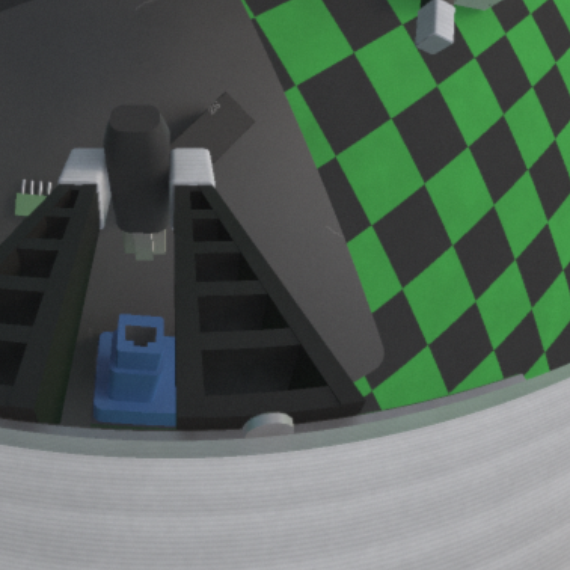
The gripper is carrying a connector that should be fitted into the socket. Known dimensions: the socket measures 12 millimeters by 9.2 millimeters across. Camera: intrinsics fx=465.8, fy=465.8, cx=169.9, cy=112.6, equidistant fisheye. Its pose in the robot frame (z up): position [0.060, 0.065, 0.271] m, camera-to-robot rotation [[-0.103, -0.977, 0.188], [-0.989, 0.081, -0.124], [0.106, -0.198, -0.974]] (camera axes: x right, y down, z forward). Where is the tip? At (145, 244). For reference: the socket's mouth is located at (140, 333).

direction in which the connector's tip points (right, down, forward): [0.00, 0.72, 0.69]
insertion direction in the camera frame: [-0.14, 0.83, 0.55]
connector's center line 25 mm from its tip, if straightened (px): (155, 182)
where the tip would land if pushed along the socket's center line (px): (131, 332)

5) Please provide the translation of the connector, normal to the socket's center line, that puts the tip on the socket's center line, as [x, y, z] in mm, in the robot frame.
[-0.9, -3.5, 0.2]

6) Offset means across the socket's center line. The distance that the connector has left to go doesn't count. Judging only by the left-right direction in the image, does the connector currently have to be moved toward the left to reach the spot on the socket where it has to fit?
No

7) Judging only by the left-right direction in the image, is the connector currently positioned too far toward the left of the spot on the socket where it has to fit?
Yes

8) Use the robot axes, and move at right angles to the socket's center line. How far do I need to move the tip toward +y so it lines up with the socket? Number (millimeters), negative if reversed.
-3.5

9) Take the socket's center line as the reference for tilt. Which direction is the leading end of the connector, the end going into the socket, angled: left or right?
right

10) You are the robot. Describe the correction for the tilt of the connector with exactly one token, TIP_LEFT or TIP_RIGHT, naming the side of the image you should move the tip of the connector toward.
TIP_LEFT

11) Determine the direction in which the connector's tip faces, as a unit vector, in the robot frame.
[-0.58, -0.03, -0.82]

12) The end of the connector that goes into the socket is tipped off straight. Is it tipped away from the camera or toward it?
away

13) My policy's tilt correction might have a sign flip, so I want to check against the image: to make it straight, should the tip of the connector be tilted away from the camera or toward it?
The tip should be tilted toward the camera.

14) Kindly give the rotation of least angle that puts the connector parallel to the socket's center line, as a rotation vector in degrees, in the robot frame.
[7, 9, -6]
